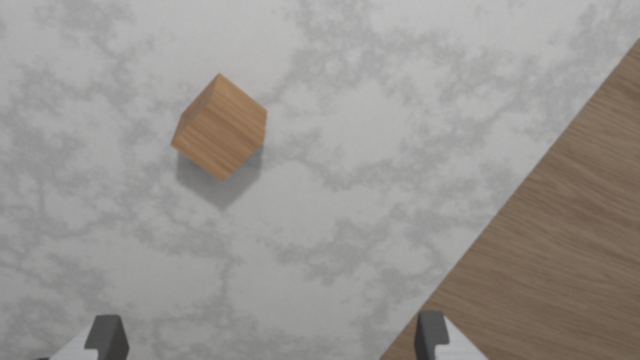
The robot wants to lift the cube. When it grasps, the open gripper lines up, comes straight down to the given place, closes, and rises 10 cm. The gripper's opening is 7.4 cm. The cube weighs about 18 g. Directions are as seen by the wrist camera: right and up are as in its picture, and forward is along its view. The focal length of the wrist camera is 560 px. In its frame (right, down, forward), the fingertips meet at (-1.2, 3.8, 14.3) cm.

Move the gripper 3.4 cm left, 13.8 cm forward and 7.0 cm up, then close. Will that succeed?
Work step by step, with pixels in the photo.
Open fingertips: (152, 118) and (300, 117)
Their height above the table: 0.4 cm
Way in: clear.
The fingers overlap it by 2.6 cm from their tips.
Width at the pads: 4.2 cm
Once gripped, the pads press on it head-on.
Weight: about 18 g
Center of mass: (220, 127), 0.1 cm horizontally from the middle of where it's gripped
The pads can hold that.
Answer: Yes

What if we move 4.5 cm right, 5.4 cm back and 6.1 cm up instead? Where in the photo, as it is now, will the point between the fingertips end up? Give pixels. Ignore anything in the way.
(526, 38)

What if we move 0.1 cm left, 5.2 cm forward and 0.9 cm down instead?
(280, 315)

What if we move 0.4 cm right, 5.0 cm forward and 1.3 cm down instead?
(294, 327)
